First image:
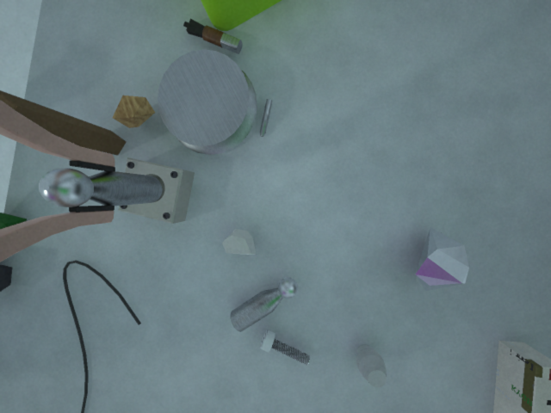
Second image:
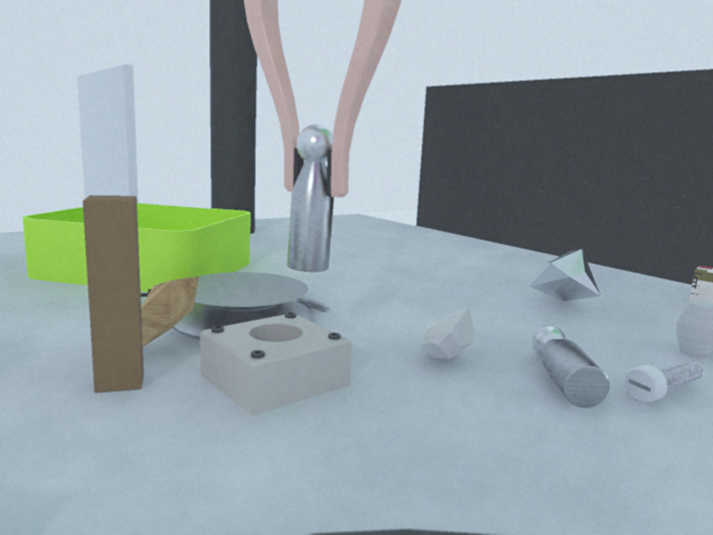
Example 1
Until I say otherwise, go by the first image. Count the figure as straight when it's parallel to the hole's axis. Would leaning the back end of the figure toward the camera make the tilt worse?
Yes
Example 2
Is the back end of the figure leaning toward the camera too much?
Yes
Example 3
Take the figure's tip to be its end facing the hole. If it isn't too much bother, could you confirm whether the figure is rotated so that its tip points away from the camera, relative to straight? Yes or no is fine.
Yes
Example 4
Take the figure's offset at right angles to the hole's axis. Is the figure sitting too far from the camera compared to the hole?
No
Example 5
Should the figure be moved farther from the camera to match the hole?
Yes
